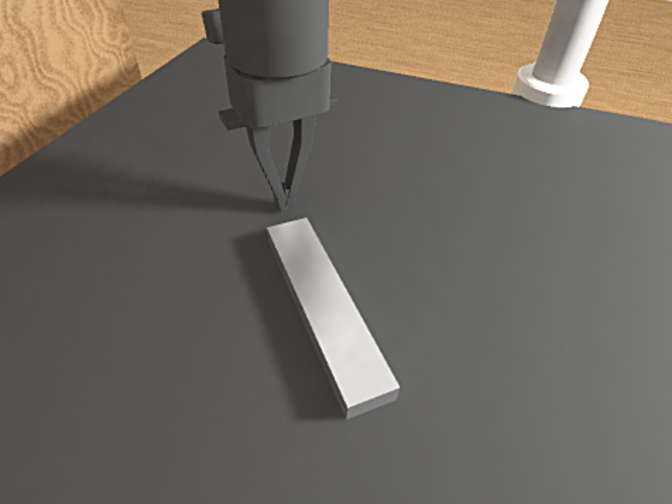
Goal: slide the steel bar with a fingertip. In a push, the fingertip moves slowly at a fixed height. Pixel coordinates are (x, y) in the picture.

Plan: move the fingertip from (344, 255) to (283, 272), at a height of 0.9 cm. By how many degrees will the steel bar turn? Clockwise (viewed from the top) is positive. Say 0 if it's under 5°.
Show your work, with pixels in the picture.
In the picture, it goes mostly left.
The center of mass is at (323, 302).
The push's line passes above the center of mass.
Pushing left, above the center of mass, turns it counterclockwise.
Answer: -28
